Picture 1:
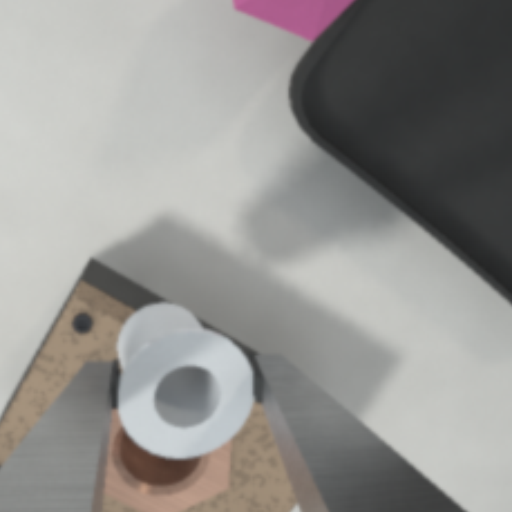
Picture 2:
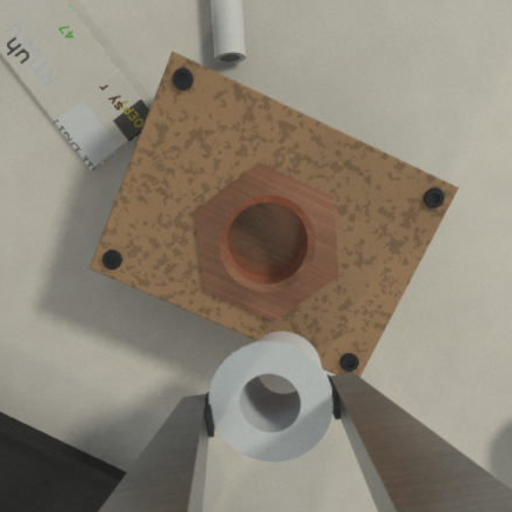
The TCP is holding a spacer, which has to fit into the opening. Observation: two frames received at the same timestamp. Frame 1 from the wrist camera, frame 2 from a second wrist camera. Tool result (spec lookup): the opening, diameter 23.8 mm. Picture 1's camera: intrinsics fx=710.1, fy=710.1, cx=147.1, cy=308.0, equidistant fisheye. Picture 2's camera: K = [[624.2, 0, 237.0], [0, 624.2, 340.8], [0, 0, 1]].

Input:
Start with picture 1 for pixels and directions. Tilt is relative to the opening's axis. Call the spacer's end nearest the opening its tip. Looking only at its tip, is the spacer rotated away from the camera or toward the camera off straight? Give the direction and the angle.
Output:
Toward the camera, 4°

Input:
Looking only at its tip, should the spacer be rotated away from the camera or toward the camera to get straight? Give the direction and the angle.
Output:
Away from the camera, 4°

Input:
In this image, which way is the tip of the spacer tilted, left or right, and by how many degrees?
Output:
Left, 9 degrees

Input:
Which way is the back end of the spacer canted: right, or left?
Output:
It's canted right.

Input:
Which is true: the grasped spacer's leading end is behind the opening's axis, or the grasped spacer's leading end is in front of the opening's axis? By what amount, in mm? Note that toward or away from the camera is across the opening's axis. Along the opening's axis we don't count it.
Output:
35 mm in front

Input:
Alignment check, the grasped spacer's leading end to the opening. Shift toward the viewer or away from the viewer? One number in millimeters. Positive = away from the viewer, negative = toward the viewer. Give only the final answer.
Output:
35
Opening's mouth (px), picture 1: [161, 453]
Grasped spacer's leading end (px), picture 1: [161, 345]
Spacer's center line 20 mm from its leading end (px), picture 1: [176, 376]
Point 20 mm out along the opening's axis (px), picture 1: [162, 487]
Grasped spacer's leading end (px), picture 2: [282, 369]
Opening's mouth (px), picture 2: [267, 244]
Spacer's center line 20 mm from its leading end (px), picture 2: [275, 389]
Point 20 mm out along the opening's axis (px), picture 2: [271, 253]
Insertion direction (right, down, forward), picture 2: [0.00, -0.26, 0.96]
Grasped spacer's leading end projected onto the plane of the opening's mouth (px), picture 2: [280, 360]
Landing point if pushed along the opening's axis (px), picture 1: [160, 335]
